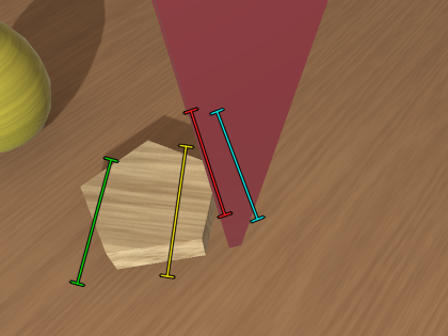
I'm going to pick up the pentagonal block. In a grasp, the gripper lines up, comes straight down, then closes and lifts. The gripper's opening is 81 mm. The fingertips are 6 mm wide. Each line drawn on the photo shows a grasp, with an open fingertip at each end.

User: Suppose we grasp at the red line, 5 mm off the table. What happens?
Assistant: A finger catches its edge, and pushes it aside.
